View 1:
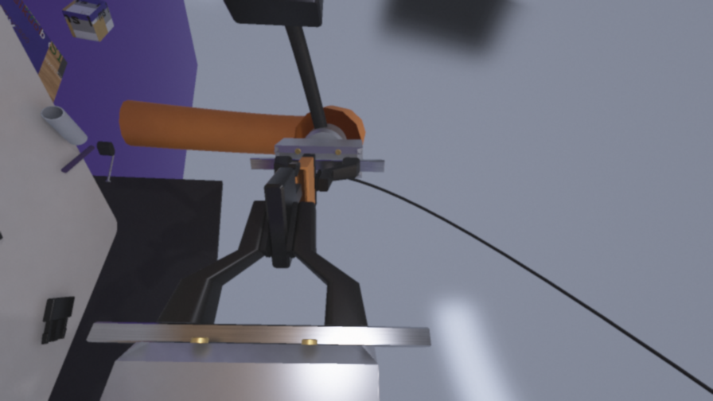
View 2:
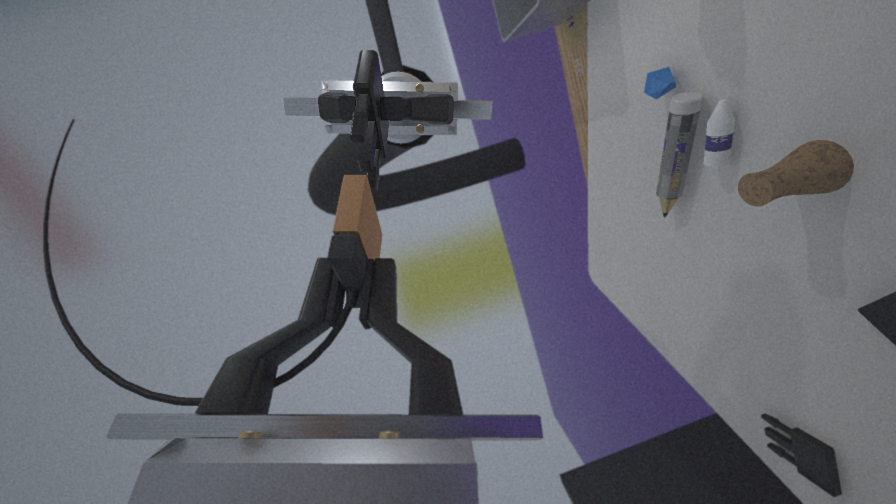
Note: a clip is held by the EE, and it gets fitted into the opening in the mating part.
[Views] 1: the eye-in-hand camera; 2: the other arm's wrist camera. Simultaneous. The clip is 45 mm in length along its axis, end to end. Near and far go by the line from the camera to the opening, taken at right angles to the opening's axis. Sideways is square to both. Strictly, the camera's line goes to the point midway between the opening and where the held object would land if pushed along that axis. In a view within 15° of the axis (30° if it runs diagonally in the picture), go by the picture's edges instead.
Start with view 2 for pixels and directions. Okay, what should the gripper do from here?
Shift the clip 2.6 mm right and 9.4 mm away from the camera. Then guide it straight in.
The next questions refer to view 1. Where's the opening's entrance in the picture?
(302,197)
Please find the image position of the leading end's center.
(297,189)
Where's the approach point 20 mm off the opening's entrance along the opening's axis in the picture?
(295,211)
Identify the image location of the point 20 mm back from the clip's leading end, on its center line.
(290,204)
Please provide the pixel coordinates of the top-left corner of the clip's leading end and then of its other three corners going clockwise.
(291,161), (300,161), (303,214), (295,214)
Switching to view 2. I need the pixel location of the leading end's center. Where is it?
(364,166)
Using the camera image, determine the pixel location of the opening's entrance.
(365,207)
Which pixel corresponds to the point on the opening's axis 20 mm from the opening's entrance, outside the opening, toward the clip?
(371,169)
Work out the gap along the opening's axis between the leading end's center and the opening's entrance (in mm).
11.9
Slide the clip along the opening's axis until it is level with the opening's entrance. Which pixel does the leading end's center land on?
(360,191)
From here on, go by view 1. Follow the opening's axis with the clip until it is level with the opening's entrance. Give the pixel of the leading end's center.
(301,181)
